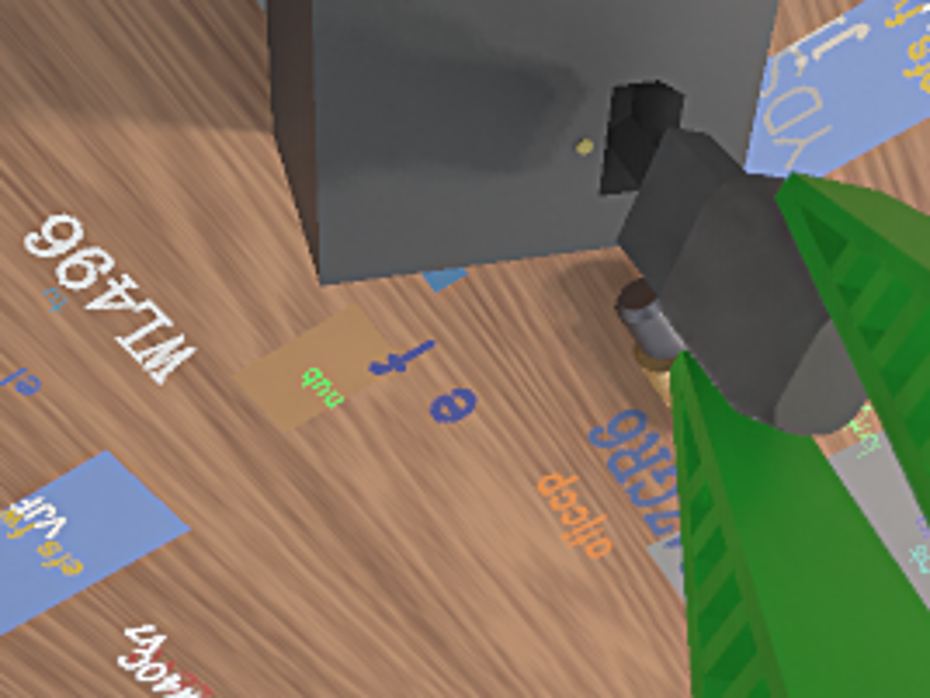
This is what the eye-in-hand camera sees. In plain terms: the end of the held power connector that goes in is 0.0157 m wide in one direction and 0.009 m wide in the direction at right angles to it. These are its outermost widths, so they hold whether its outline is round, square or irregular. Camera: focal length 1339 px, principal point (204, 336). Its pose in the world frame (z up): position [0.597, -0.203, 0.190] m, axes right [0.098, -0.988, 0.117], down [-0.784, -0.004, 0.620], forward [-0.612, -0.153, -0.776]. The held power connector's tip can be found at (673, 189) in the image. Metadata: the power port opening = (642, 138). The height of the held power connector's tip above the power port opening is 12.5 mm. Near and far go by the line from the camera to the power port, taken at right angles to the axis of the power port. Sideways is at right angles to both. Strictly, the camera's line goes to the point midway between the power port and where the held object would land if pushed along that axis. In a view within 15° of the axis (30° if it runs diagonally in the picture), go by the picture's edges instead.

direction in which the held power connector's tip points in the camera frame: [-0.13, -0.56, 0.82]
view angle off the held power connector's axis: 38°
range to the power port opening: 18.4 cm
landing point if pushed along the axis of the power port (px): (635, 137)

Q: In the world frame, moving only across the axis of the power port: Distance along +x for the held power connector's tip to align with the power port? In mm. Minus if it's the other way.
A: 0.0

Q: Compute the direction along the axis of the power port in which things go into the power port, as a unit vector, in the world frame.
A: [0.00, 0.00, -1.00]

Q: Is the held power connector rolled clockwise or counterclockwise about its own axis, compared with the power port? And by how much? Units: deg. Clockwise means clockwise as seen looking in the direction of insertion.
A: clockwise, 18°

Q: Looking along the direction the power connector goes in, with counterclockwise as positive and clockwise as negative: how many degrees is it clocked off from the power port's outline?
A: -18°

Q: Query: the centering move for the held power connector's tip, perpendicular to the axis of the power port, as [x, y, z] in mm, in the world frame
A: [0.0, -0.9, 0.0]

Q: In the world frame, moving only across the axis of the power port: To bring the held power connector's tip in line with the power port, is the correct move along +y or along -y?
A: -y

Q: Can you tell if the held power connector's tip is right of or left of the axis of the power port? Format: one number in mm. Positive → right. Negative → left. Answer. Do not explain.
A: -0.6

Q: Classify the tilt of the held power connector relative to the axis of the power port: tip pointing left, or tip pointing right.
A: left

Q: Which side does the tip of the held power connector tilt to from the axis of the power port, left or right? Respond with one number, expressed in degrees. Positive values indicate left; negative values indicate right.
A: +3

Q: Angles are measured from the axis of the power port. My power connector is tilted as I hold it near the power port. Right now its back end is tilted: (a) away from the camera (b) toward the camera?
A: b

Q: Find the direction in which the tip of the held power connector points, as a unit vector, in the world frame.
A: [-0.08, 0.01, -1.00]
